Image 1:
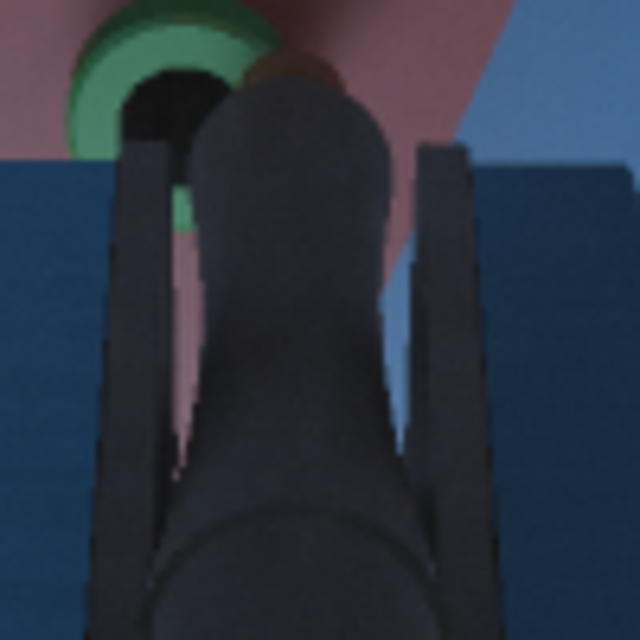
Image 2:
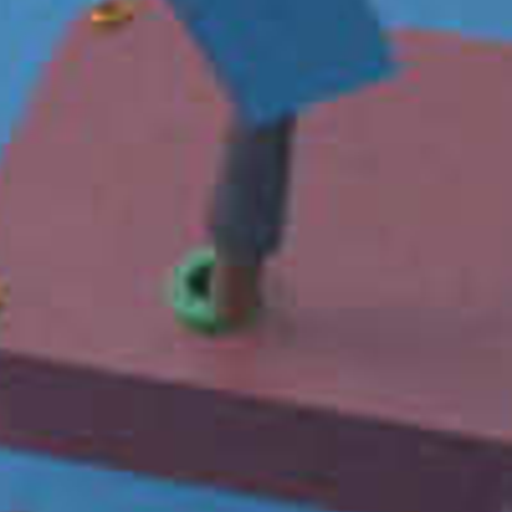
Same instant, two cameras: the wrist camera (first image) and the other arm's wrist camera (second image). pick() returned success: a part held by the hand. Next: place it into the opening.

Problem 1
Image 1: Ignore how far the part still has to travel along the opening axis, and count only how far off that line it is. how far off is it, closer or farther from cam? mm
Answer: closer, 1.5 mm

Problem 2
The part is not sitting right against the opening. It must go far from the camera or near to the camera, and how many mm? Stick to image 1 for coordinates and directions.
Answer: Far from the camera, by 1.5 mm.

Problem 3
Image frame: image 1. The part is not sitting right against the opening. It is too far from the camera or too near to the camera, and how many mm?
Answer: Too near to the camera, by 1.5 mm.

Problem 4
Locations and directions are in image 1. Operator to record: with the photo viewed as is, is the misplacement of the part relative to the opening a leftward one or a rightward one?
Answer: Rightward

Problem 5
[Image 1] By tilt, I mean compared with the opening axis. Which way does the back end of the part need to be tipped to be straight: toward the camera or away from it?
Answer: The back end needs to be tipped away from the camera.

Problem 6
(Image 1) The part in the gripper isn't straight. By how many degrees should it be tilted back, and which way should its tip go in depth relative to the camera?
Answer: 9°, tip toward the camera
